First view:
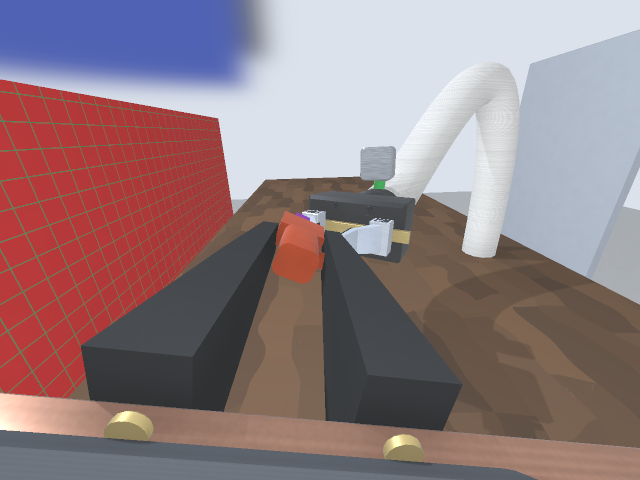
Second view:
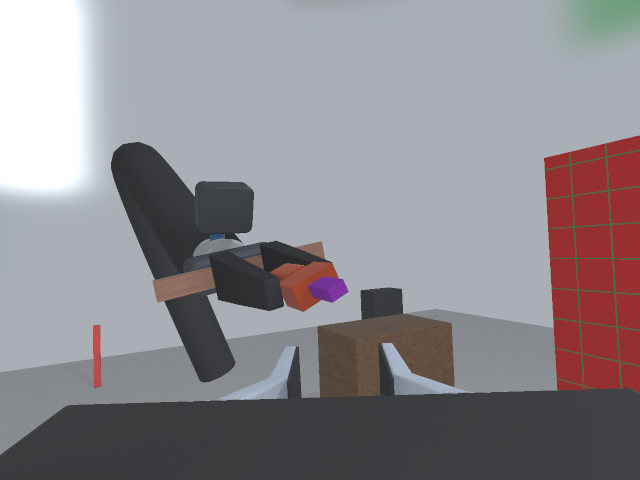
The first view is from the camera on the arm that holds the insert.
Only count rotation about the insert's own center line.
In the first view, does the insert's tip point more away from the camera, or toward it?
away

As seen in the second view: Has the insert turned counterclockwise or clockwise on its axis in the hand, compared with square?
counterclockwise

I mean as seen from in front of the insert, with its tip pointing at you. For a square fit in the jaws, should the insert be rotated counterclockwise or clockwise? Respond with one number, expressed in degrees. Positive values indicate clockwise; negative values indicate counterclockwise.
15.1

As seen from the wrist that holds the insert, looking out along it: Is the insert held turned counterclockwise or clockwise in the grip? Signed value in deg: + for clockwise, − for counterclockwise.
15.1

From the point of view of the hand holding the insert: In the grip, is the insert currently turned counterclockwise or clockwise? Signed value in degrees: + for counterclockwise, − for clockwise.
-15.1
